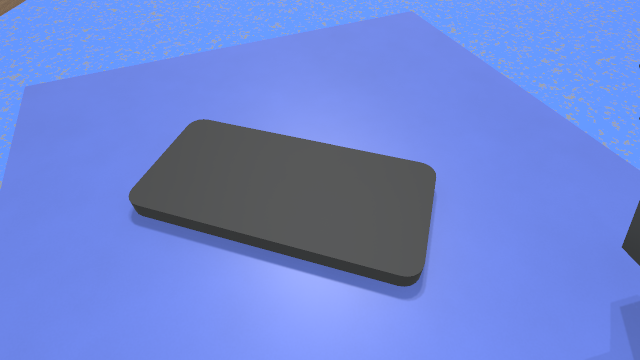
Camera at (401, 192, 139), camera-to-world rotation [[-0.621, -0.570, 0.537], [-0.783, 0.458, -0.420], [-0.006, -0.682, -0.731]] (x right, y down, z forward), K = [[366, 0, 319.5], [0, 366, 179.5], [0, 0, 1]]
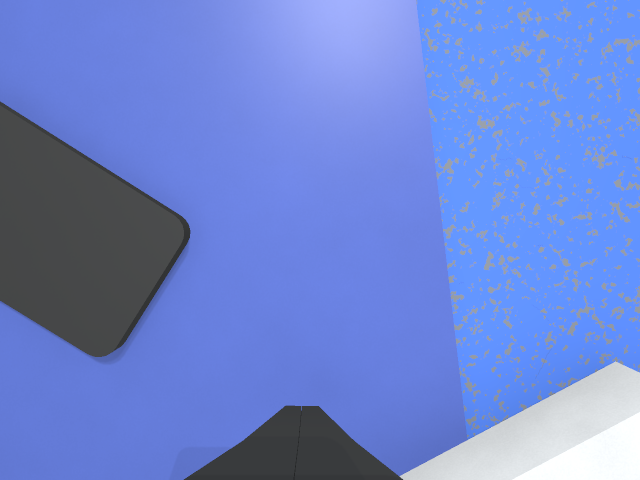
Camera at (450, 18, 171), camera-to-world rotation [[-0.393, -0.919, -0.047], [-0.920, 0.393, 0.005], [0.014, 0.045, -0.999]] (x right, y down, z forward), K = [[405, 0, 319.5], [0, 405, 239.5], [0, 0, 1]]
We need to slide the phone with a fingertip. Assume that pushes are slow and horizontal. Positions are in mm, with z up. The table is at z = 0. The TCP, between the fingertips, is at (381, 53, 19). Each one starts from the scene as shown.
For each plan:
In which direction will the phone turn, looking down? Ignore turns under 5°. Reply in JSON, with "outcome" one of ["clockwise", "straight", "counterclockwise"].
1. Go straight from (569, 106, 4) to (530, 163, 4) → {"outcome": "counterclockwise"}
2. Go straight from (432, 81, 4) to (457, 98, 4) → {"outcome": "straight"}
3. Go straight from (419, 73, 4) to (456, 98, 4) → {"outcome": "straight"}
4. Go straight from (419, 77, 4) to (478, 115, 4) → {"outcome": "straight"}
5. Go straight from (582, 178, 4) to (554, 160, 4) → {"outcome": "straight"}
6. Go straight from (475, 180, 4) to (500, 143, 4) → {"outcome": "straight"}
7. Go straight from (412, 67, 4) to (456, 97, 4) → {"outcome": "straight"}
